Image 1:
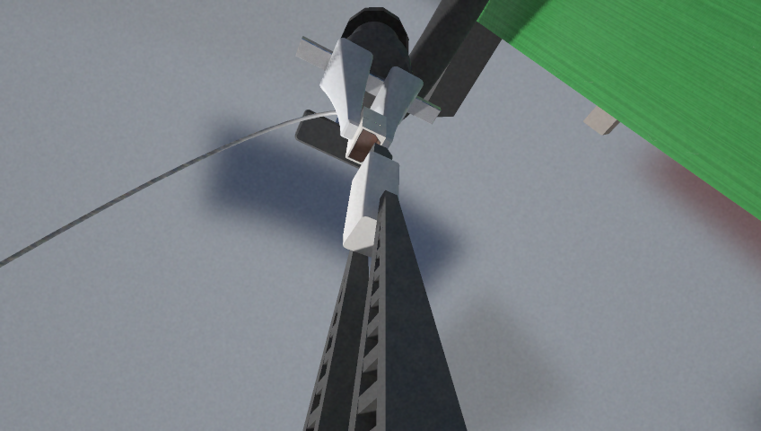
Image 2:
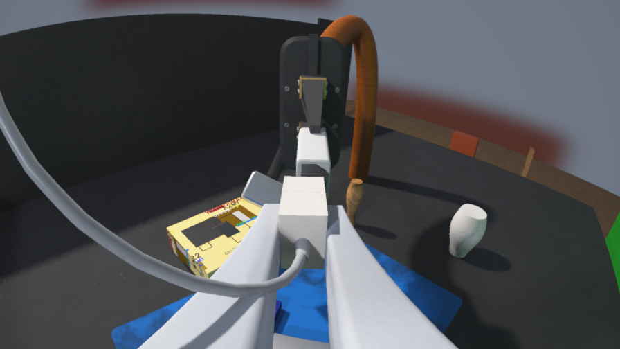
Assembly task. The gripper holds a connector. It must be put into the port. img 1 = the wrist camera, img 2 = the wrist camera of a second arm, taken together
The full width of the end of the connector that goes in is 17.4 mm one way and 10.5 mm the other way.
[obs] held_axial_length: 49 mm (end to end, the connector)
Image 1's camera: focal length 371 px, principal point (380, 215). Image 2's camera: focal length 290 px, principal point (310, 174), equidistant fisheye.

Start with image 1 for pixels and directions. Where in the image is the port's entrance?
(365, 147)
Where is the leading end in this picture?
(376, 160)
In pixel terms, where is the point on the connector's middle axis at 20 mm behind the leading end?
(373, 187)
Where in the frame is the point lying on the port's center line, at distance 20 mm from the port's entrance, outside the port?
(363, 169)
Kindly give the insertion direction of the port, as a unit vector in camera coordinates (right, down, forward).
[0.01, -0.64, 0.77]
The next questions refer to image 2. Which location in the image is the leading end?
(313, 192)
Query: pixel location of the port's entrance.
(303, 202)
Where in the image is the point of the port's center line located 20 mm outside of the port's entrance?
(303, 177)
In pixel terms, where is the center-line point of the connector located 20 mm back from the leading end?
(312, 169)
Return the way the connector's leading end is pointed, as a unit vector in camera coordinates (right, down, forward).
[0.00, 0.51, -0.86]
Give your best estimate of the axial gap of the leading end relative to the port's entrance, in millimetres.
17.5
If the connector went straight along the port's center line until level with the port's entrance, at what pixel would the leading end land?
(314, 215)
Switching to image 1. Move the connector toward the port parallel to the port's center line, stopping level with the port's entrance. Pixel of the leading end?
(377, 142)
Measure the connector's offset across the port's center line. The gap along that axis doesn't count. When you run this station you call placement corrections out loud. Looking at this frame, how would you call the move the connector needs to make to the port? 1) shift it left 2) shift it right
1
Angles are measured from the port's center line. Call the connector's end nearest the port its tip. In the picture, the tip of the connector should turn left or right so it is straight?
left
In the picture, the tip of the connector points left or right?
right
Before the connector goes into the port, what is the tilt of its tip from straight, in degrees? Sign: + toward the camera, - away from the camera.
+4.8°
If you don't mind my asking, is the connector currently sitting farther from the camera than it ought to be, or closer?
closer
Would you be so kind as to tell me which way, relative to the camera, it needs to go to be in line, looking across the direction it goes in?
Away from the camera
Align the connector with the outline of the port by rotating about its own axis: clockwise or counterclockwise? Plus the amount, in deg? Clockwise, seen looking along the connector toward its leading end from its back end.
0.0 deg
